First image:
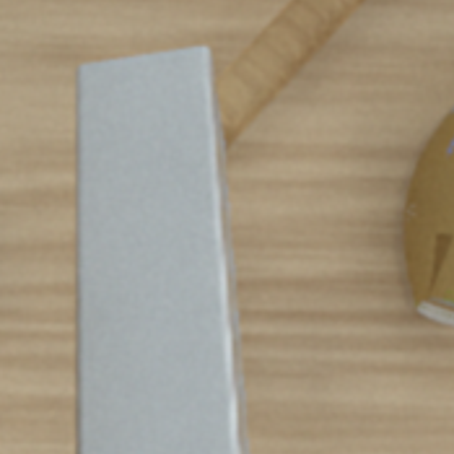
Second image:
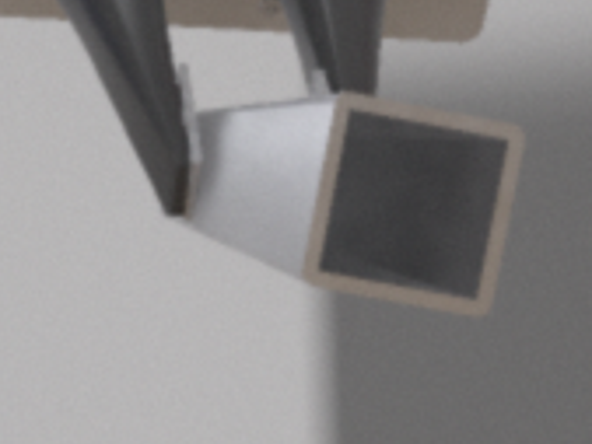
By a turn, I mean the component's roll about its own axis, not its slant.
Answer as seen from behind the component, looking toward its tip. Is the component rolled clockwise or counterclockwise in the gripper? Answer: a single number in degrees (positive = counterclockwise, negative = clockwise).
8
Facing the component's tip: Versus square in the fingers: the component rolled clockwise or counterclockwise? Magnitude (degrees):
8° clockwise
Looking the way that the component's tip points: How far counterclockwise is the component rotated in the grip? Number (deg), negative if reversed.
8
